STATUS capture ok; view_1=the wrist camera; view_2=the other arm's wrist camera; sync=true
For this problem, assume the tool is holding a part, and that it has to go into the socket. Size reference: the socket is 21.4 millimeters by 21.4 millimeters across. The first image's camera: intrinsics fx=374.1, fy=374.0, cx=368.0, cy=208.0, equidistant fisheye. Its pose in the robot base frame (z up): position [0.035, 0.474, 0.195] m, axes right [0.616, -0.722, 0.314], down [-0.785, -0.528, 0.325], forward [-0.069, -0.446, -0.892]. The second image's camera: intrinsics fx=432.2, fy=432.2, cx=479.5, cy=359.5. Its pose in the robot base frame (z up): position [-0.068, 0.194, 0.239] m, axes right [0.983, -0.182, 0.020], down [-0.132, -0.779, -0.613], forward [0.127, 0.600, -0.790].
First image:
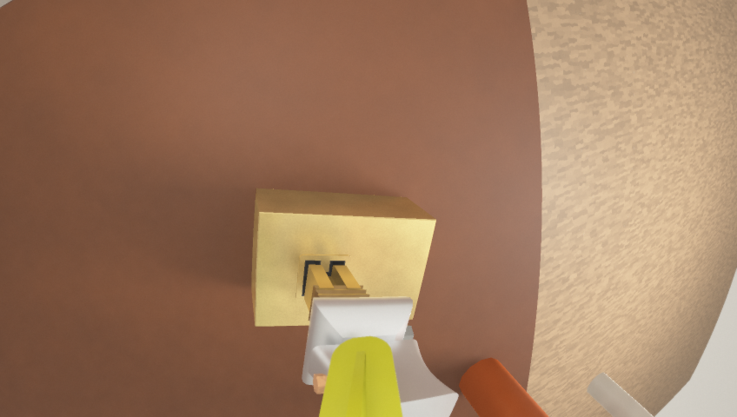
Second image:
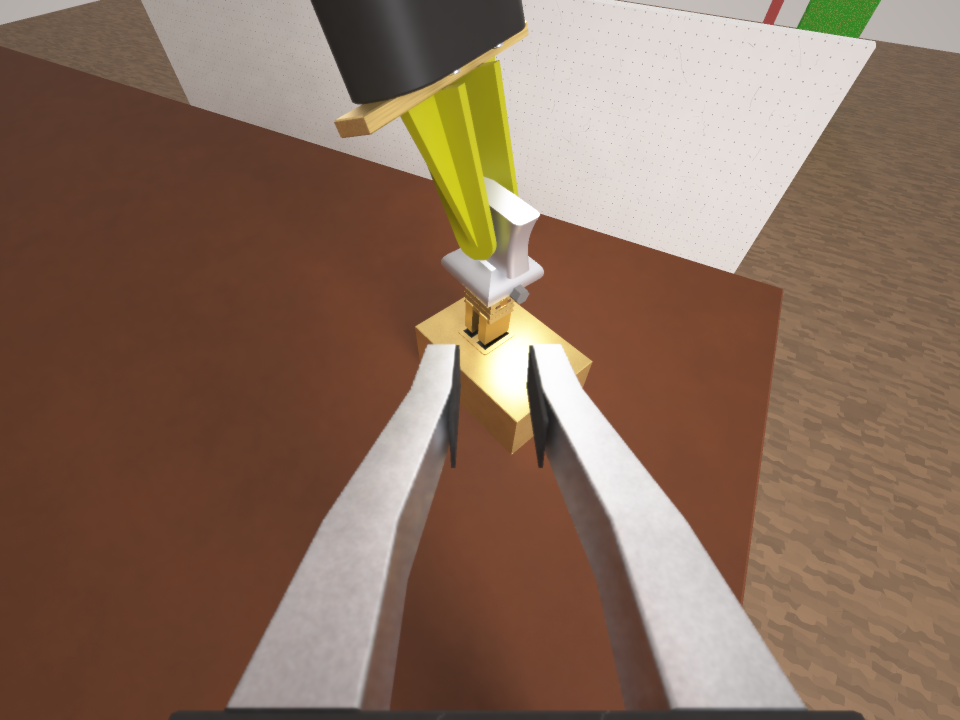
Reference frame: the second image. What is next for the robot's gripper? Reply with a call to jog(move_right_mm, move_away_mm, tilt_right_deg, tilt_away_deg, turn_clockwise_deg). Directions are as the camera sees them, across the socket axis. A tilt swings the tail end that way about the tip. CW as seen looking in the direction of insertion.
jog(-0.1, -0.1, -2, 1, -2)
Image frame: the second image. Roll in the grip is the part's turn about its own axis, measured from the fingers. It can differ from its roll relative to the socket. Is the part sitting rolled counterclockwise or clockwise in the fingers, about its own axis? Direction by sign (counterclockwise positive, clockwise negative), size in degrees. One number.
-21
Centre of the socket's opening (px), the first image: (323, 278)
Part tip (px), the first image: (324, 281)
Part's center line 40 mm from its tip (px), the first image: (346, 323)
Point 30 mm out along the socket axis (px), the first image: (336, 309)
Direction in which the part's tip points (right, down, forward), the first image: [-0.34, -0.32, 0.88]
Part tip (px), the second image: (486, 329)
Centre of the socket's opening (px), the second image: (486, 332)
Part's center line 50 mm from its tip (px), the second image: (491, 271)
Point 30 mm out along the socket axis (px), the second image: (487, 299)
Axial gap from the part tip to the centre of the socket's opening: 3 mm
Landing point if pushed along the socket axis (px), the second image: (486, 332)
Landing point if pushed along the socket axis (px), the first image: (323, 278)
